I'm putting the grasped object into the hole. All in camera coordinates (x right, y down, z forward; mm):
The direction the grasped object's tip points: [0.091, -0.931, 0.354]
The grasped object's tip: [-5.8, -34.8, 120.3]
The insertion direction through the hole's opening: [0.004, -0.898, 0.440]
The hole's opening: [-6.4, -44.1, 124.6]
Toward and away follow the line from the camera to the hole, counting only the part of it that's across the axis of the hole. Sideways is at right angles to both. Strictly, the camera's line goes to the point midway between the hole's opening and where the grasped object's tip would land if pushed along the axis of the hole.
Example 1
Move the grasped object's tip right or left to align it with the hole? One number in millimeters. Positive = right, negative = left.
-1
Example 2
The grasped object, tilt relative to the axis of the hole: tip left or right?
Right
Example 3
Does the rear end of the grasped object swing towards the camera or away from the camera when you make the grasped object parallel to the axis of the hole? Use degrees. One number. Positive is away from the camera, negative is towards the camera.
-6
